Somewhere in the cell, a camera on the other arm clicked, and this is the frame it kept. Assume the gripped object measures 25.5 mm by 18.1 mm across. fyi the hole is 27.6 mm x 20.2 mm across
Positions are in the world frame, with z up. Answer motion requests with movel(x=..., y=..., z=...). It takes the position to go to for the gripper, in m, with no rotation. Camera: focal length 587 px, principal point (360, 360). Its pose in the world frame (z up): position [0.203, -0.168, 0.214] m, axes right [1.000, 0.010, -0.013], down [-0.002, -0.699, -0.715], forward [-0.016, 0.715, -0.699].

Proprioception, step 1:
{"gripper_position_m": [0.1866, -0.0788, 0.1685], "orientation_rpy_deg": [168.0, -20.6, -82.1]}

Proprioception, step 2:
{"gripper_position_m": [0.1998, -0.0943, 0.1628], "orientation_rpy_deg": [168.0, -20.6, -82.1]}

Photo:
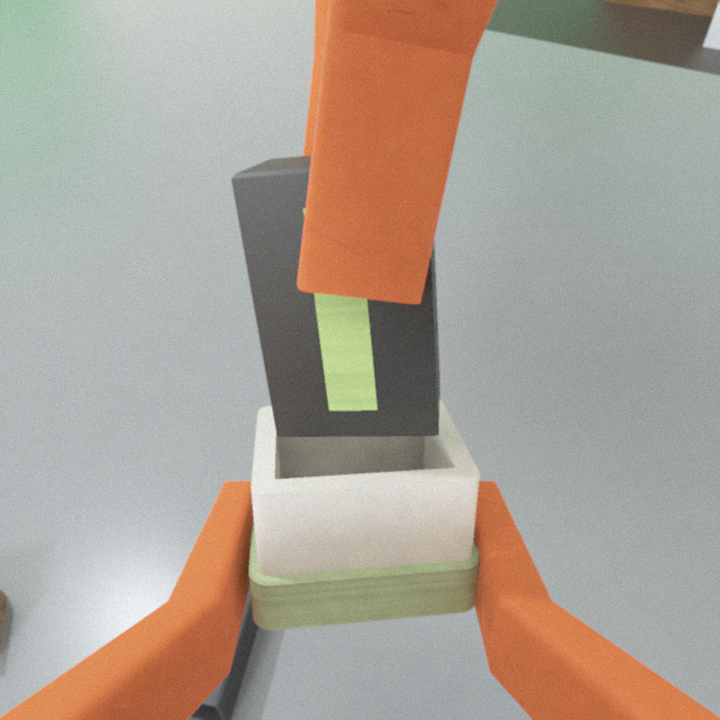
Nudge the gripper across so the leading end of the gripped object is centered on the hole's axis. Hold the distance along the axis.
movel(x=0.1990, y=-0.0972, z=0.1639)
